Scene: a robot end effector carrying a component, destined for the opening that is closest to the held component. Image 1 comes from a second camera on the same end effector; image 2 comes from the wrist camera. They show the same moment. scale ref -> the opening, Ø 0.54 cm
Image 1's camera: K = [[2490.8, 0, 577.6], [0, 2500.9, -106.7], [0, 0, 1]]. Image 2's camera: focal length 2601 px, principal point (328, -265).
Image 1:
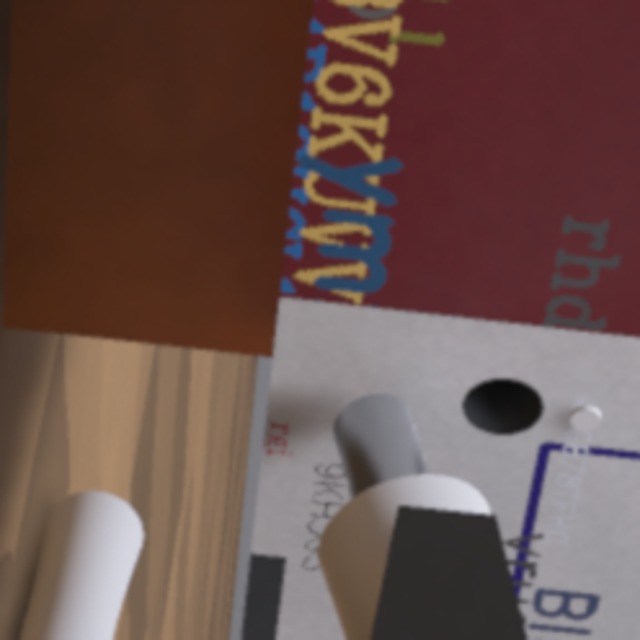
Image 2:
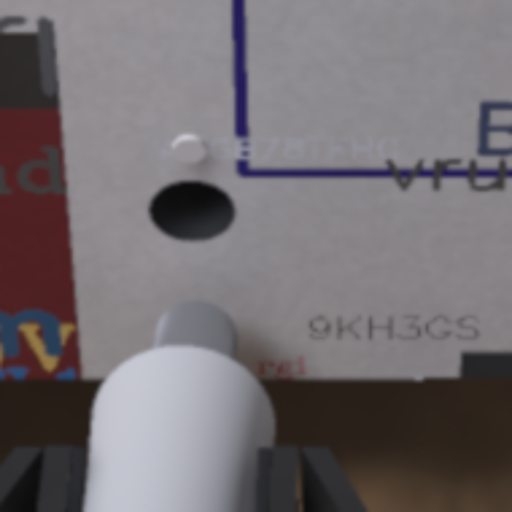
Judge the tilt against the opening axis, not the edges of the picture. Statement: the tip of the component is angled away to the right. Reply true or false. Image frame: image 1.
false
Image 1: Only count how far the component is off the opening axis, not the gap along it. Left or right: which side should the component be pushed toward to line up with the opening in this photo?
right
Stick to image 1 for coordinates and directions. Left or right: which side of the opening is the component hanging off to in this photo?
left
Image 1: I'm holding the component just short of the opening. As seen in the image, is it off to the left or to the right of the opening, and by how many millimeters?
To the left, 8.5 mm
